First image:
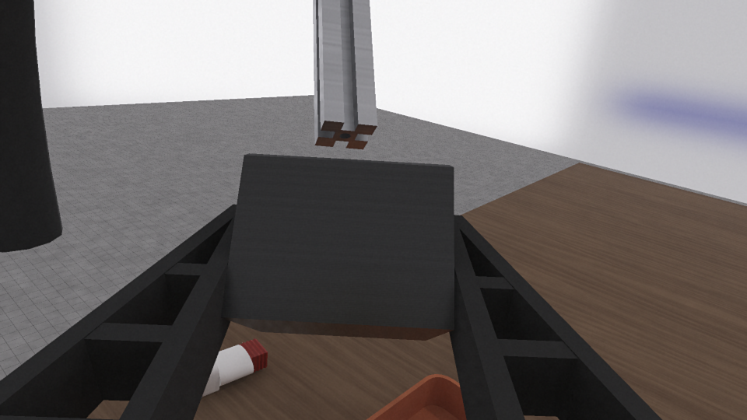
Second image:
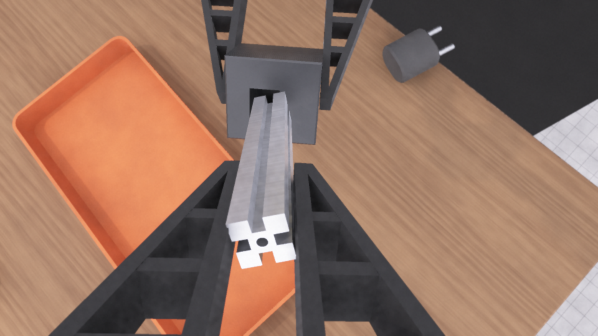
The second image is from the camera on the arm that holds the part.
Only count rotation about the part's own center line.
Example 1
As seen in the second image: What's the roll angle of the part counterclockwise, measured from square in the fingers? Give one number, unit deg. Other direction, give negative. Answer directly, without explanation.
15
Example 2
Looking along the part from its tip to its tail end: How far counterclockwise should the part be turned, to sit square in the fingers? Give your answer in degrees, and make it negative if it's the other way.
15
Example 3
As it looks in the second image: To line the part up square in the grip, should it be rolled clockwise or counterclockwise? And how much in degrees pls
clockwise, 15°
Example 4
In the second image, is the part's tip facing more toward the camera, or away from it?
away
